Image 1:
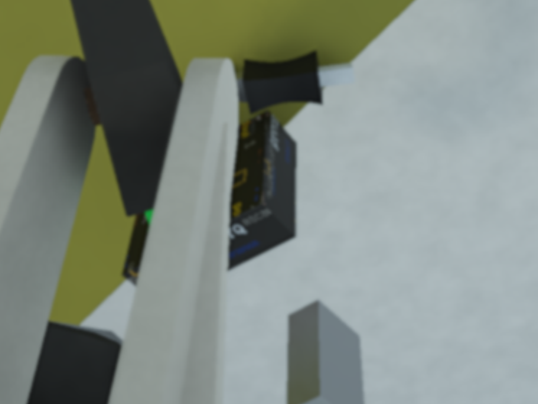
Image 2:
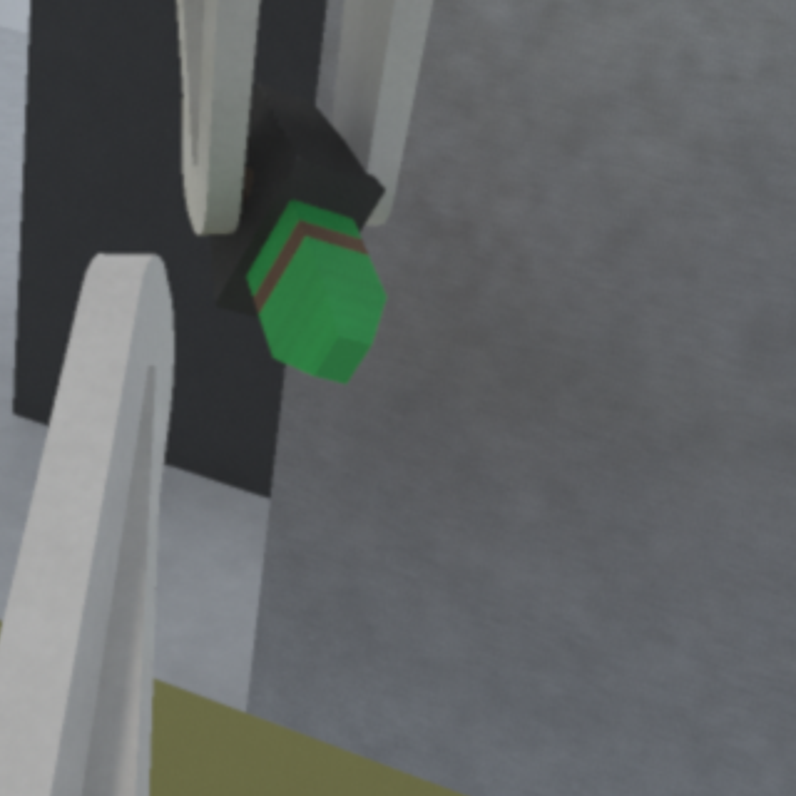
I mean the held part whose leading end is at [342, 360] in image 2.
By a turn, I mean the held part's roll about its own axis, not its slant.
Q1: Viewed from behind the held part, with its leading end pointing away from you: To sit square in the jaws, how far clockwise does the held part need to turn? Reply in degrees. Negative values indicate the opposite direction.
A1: 22
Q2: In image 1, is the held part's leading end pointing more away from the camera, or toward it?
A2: Away
